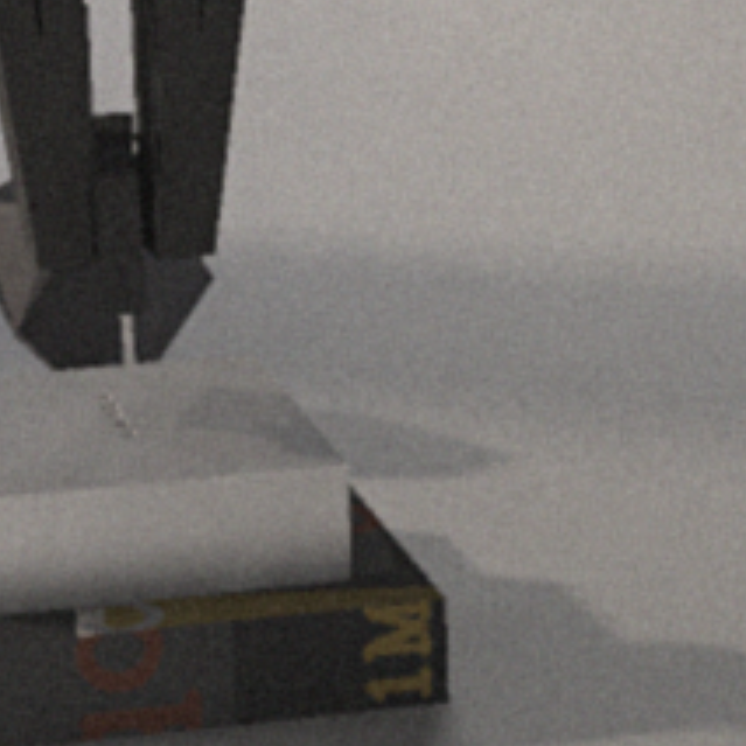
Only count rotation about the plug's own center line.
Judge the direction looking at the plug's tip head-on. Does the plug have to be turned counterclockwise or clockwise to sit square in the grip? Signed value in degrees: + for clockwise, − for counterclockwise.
10

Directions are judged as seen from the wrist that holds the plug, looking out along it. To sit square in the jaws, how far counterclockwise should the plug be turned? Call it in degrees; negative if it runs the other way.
10

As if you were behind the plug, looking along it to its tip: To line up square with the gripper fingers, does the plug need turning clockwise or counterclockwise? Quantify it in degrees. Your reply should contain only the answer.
Counterclockwise, 10°
